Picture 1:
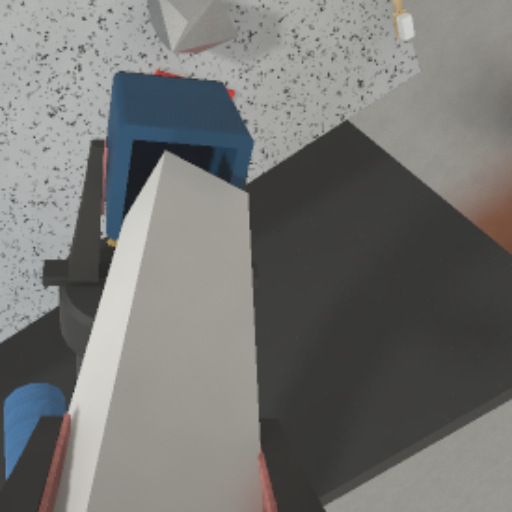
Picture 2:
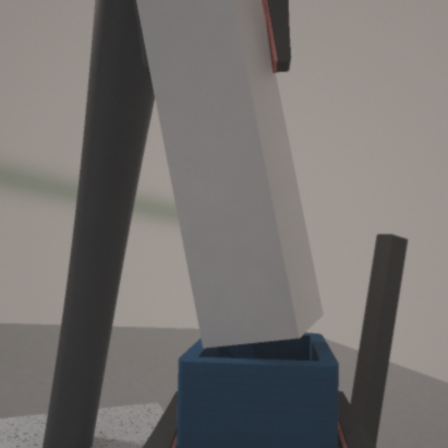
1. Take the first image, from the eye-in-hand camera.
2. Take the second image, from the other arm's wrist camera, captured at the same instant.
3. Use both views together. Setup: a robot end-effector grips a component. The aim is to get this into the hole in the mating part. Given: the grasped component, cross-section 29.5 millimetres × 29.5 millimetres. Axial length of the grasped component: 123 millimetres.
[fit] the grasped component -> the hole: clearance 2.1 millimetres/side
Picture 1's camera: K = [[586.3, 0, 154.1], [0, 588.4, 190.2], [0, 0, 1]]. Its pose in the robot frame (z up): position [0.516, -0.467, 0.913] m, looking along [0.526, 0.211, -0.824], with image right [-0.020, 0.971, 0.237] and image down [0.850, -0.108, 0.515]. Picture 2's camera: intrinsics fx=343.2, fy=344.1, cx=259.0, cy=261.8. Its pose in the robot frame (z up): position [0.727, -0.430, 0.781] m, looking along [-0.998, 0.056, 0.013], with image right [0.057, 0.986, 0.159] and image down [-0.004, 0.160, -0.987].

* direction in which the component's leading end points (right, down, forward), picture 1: [0.11, -0.50, 0.86]
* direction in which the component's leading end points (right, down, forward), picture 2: [0.19, 0.98, -0.02]
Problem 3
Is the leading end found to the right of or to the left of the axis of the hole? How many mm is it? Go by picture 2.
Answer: right, 2 mm
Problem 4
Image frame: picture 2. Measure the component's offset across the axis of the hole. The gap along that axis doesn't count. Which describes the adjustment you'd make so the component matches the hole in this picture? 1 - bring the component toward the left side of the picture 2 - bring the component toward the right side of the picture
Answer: 1
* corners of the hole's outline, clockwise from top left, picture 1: [133, 139], [238, 148], [217, 234], [120, 228]
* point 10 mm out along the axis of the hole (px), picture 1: [181, 206]
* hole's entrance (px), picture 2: [261, 344]
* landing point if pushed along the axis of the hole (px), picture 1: [182, 198]
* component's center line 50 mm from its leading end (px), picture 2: [237, 174]
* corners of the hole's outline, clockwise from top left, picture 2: [219, 332], [309, 335], [320, 361], [197, 356]
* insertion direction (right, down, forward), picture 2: [-0.02, 1.00, 0.00]
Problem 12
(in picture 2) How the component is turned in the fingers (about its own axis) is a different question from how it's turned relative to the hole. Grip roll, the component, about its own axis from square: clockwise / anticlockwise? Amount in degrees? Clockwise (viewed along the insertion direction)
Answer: clockwise, 27 degrees
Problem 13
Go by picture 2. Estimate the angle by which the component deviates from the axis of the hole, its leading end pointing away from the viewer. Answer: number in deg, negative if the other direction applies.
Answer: -1
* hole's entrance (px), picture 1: [177, 189]
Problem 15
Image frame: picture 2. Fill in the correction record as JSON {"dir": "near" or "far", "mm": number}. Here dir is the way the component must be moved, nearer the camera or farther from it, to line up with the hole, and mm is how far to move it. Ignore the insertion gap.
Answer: {"dir": "far", "mm": 3}
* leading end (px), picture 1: [184, 206]
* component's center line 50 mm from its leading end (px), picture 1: [170, 311]
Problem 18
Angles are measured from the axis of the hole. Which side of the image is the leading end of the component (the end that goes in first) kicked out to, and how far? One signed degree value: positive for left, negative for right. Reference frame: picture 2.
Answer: -12°
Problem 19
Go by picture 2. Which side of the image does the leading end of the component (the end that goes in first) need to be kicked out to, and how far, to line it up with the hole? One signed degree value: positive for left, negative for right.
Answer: 12°
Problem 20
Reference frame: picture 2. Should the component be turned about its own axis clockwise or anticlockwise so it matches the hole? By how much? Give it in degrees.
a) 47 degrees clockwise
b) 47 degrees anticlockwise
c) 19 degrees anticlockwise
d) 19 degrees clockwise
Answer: c
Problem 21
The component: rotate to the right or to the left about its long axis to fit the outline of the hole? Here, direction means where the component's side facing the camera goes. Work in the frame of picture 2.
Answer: right
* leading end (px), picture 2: [267, 330]
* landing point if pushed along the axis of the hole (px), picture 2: [267, 347]
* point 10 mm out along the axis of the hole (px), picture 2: [262, 313]
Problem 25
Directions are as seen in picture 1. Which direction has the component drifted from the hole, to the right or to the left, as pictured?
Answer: It has drifted to the right.
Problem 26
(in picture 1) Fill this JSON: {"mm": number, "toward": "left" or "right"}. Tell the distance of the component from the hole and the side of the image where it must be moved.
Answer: {"mm": 1, "toward": "left"}
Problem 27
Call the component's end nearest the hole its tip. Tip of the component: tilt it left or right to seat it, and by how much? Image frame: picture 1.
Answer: Left by 11°
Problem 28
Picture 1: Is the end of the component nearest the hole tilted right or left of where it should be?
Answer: right
